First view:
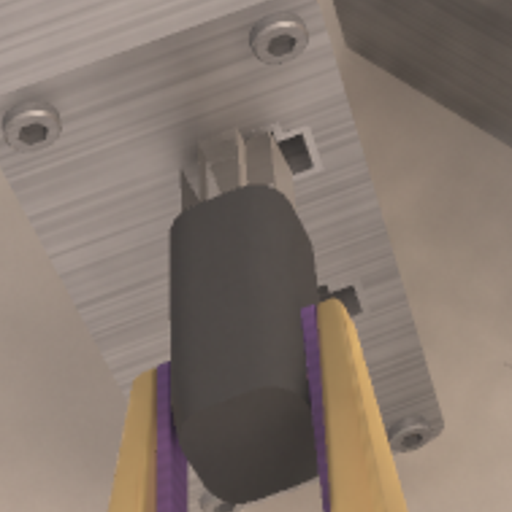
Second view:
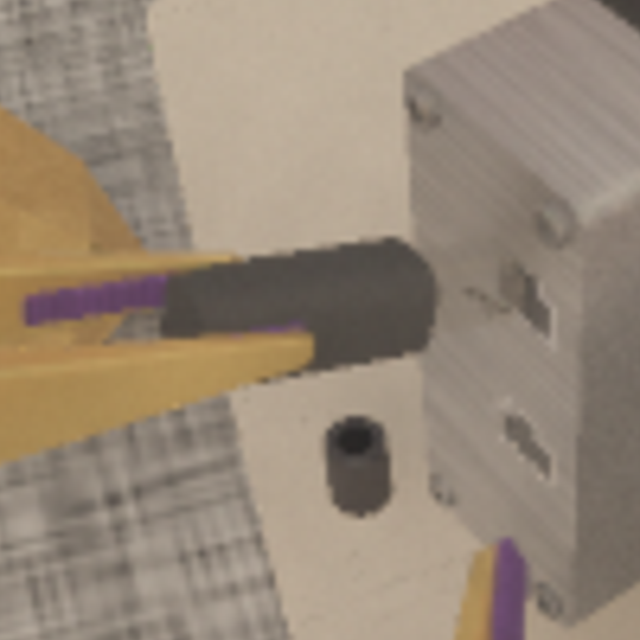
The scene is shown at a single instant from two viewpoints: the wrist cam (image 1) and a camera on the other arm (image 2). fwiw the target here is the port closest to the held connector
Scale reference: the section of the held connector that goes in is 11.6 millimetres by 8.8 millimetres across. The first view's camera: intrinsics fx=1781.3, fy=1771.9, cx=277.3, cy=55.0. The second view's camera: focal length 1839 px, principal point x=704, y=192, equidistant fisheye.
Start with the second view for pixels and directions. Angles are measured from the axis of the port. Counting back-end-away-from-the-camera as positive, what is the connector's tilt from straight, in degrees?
-10 degrees
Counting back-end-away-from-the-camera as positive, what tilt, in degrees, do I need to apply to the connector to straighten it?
10 degrees
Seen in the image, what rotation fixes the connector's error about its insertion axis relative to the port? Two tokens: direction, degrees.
clockwise 8
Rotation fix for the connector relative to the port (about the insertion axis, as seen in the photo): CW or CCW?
CW
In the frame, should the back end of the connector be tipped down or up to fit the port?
down
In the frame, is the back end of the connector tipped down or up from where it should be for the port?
up
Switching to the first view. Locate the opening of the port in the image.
x=262, y=166
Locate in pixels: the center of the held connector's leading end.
x=236, y=169
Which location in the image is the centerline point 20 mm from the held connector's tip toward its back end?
x=243, y=267
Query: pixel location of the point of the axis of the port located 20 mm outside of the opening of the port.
x=306, y=292
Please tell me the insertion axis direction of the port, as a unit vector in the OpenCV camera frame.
[-0.26, -0.67, 0.69]
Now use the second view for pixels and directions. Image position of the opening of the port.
x=525, y=301
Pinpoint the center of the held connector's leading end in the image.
x=501, y=278
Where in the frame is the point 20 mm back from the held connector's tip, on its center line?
x=378, y=299
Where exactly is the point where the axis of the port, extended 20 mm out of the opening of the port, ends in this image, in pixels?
x=410, y=367
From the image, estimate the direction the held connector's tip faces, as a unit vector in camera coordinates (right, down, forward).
[0.77, -0.11, 0.63]
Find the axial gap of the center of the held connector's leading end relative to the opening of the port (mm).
2.0
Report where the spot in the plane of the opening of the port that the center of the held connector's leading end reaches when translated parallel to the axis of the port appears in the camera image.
x=512, y=272
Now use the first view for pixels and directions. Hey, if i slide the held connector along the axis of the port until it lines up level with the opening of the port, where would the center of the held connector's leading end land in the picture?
x=232, y=157
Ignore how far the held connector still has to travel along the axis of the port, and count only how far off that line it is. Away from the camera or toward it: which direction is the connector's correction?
Away from the camera.
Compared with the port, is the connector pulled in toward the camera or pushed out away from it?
Pulled in
